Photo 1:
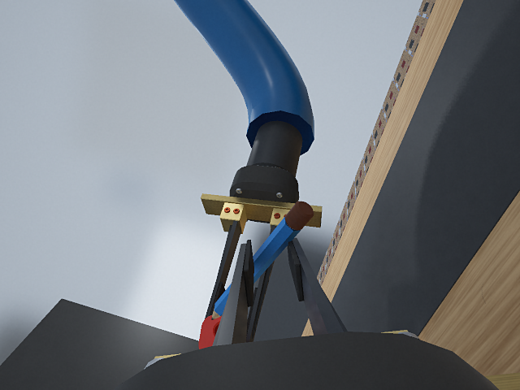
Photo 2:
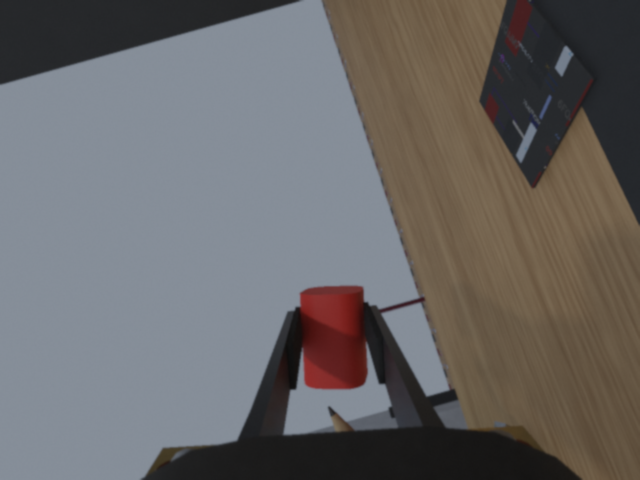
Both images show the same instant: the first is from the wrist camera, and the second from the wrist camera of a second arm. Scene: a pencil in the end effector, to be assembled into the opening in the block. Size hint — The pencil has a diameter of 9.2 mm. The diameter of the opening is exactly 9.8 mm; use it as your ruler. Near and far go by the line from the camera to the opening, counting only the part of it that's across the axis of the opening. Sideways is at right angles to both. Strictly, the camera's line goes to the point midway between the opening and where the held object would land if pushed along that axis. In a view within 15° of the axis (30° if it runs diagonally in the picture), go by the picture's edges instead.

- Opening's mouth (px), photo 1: [222, 329]
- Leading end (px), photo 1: [212, 319]
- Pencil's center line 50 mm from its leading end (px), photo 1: [248, 276]
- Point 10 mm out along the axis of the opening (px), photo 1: [219, 322]
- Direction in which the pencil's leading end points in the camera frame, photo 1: [-0.45, 0.66, 0.60]
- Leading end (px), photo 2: [328, 406]
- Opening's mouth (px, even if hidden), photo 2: [340, 380]
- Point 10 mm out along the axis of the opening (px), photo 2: [341, 406]
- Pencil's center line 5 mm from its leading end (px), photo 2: [335, 418]
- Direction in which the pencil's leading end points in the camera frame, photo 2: [-0.56, -0.82, 0.14]
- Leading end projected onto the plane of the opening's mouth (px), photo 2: [327, 382]
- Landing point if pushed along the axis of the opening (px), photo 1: [214, 326]
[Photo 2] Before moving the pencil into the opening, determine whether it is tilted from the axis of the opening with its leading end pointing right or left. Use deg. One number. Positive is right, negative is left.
-31
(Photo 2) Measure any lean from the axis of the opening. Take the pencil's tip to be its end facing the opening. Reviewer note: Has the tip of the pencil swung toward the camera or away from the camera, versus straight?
The tip has swung 10° away from the camera.
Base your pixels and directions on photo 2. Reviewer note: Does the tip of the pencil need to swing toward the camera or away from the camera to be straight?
The tip needs to swing 10° toward the camera.
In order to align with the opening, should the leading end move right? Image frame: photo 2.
Yes
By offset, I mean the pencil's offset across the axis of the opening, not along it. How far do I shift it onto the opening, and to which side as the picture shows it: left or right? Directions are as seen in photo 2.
5.0 mm to the right
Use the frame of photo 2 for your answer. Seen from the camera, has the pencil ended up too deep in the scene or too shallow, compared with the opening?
Too shallow
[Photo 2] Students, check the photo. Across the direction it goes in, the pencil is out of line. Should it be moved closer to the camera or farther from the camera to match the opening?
Farther
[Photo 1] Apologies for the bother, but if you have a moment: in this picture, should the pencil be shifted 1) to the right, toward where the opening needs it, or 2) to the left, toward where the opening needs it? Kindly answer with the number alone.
1
